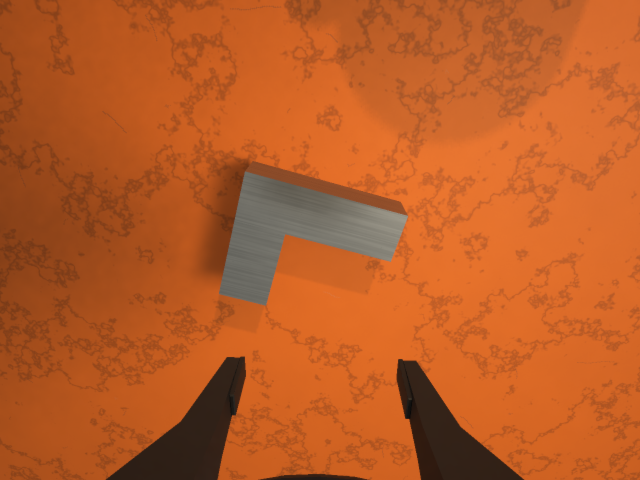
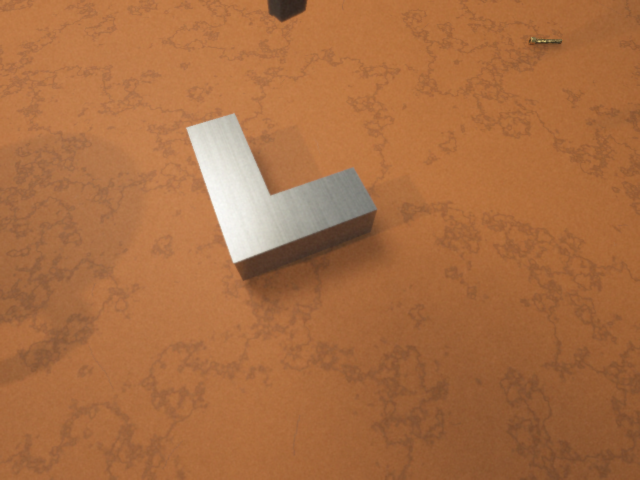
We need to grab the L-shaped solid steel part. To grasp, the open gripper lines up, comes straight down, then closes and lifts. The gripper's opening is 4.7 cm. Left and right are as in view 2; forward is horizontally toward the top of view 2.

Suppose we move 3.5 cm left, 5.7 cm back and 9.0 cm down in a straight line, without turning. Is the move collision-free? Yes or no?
Yes
